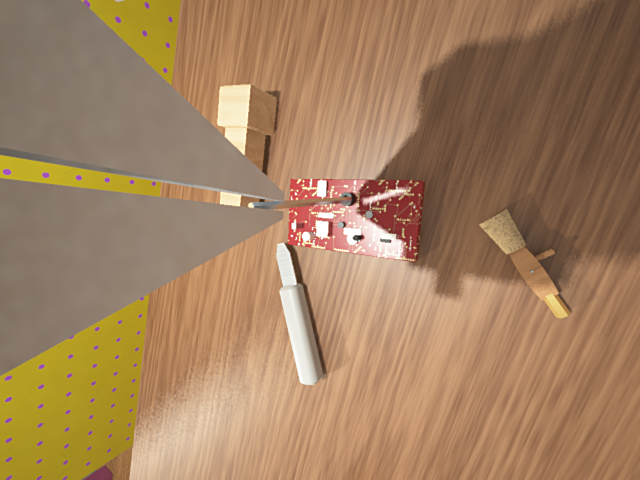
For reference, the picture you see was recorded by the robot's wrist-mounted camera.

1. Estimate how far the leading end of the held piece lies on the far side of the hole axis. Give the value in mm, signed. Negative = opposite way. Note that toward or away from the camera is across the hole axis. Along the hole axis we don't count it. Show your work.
Tip at (349, 199), hole at (345, 199)
Gap along the axis ≈ 2.9 mm
Pushed straight in, it lands at (351, 200)
Its miss has a component of 5.8 px to the near side
Scale that way ≈ 1.55 px/mm
Offset = 5.8 / 1.55 = 3.7 mm
=> -3.7

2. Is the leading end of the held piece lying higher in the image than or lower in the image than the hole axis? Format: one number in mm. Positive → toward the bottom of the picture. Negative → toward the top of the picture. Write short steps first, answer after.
Tip at (349, 199), hole at (345, 199)
Gap along the axis ≈ 2.9 mm
Pushed straight in, it lands at (351, 200)
Its miss has a component of 0.6 px toward the bottom of the picture
Scale that way ≈ 1.71 px/mm
Offset = 0.6 / 1.71 = 0.4 mm
=> 0.4

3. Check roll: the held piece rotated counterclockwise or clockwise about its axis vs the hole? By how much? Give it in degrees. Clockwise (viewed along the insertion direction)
Can't tell exactly from this view: probably between 39 degrees clockwise and 0 degrees. I'd look again from closer, or from another side.

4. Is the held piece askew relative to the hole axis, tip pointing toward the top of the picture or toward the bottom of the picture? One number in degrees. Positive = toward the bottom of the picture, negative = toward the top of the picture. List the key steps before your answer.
Tip at (349, 199)
50 mm back along its center line: (286, 204)
If it were straight, that would be at (302, 196)
The difference has a component of 9.5 px toward the bottom of the picture
At about 2.27 px/mm, that's 9.5 / 2.27 = 4.2 mm
Its tail end leans asin(4.2 / 50) = 5° that way, so its tip points toward the top of the picture
=> -5

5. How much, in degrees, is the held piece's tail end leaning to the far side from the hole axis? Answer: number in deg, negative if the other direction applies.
10

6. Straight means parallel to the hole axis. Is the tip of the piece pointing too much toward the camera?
Yes

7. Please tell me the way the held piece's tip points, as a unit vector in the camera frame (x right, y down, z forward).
[0.64, -0.14, 0.75]
